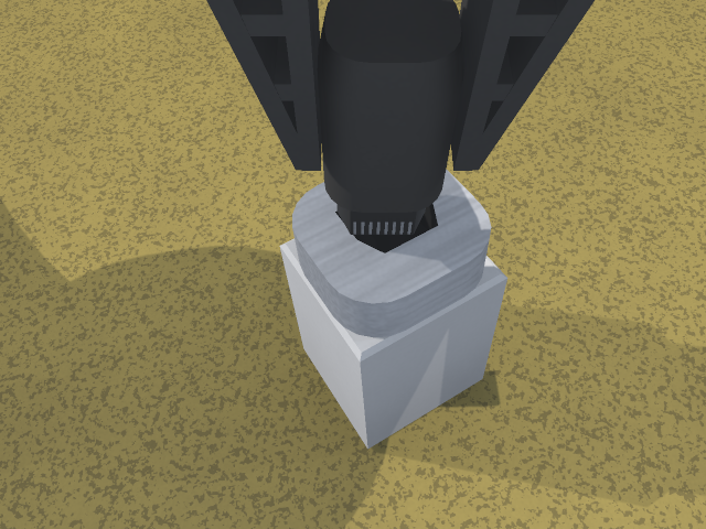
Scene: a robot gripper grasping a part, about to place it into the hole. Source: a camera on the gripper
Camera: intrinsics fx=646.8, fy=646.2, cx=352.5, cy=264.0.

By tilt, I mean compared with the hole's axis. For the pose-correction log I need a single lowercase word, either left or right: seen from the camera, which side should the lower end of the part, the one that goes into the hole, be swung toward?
right
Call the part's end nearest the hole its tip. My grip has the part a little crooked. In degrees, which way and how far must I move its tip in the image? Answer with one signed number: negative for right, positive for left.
-3.0°
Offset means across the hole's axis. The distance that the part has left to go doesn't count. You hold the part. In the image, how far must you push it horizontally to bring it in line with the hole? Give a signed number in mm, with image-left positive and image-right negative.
-1.9 mm
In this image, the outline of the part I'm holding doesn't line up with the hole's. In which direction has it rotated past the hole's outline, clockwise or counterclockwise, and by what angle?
Clockwise, 31.2°.
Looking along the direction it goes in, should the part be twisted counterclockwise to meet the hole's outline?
Yes.
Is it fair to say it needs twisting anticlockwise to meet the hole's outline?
Yes
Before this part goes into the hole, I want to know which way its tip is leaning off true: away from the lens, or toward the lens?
Away from the lens
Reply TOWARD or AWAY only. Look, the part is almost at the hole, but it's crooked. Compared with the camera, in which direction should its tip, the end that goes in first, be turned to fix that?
TOWARD
